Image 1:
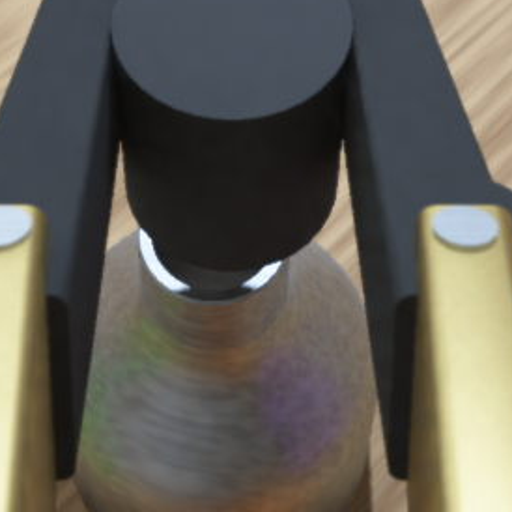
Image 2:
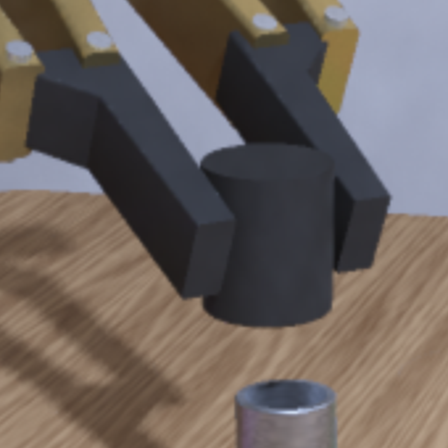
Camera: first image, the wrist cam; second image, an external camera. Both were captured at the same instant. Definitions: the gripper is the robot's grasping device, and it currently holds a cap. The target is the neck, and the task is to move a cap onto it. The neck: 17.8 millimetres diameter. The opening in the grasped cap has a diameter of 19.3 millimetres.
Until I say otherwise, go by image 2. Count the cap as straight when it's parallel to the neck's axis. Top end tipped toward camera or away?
toward
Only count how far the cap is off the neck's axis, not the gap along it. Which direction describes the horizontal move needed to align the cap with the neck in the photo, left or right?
Right
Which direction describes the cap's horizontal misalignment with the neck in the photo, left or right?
Left
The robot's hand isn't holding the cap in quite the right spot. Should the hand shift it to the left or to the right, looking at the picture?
It should shift it to the right.
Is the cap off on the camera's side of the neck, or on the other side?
the other side
